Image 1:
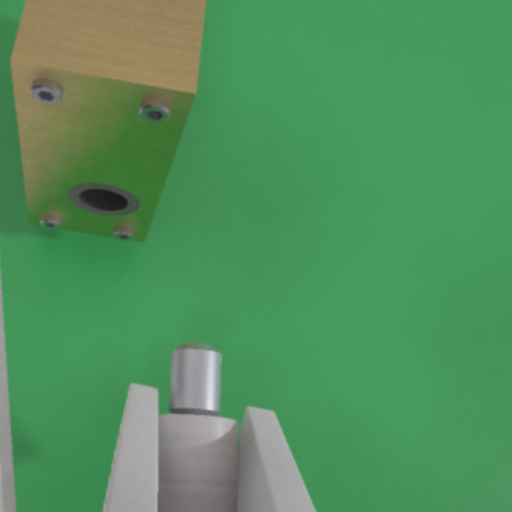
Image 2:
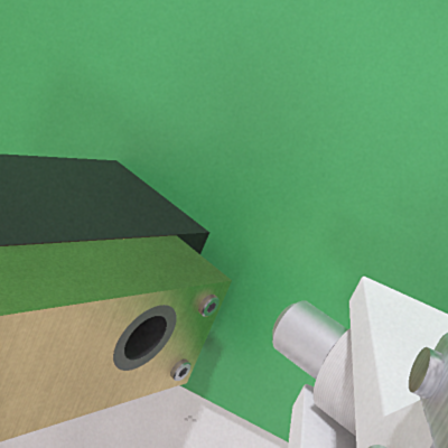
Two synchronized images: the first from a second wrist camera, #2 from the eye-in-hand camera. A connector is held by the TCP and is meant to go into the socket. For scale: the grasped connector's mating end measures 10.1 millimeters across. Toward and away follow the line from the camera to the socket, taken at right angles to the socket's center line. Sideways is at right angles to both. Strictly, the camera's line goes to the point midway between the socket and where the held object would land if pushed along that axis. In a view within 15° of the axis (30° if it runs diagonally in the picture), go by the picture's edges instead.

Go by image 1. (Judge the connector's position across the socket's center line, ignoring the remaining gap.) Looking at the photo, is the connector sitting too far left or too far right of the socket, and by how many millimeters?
Too far right, 23 mm
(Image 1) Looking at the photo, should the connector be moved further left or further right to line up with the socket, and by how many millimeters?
Further left, 23 mm
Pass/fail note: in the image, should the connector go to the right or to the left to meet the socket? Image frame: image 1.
To the left
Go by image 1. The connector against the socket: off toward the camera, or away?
away
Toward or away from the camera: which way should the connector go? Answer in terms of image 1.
Toward the camera
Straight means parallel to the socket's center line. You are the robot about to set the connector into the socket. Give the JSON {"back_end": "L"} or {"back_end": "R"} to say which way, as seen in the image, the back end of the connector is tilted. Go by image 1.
{"back_end": "R"}
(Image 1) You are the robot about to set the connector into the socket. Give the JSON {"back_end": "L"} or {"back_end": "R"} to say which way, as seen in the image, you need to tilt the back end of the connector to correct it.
{"back_end": "L"}
